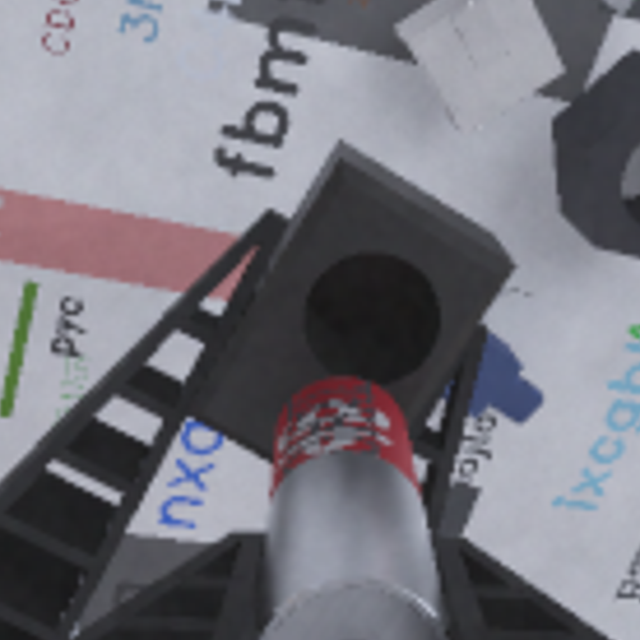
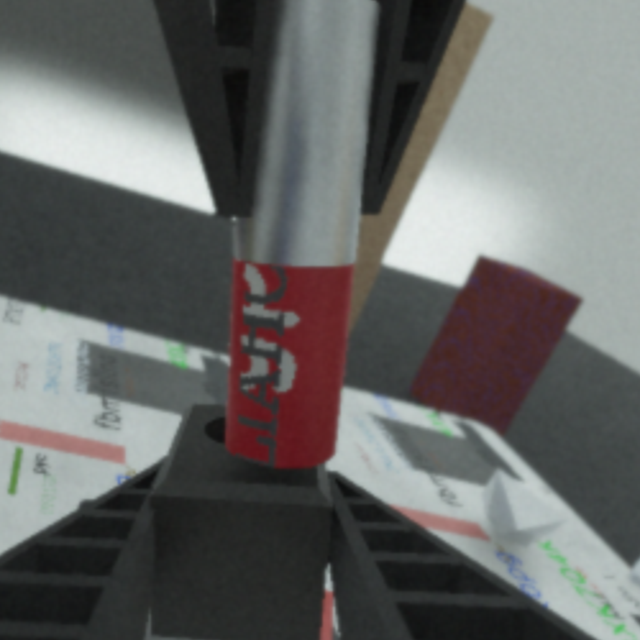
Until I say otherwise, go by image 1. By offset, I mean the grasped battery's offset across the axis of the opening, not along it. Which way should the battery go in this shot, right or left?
It should go right.

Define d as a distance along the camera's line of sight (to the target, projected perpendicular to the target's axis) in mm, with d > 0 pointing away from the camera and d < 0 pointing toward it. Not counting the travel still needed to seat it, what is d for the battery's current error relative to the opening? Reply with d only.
15.8
